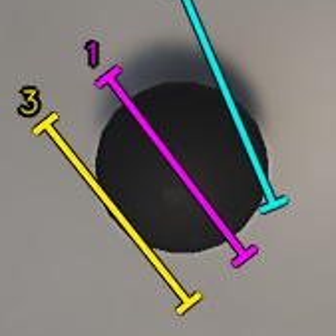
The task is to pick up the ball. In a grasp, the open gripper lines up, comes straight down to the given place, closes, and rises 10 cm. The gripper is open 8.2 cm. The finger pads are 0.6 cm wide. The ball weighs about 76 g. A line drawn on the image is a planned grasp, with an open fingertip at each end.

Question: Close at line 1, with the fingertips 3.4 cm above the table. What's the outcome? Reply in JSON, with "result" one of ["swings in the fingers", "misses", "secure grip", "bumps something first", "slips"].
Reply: {"result": "secure grip"}
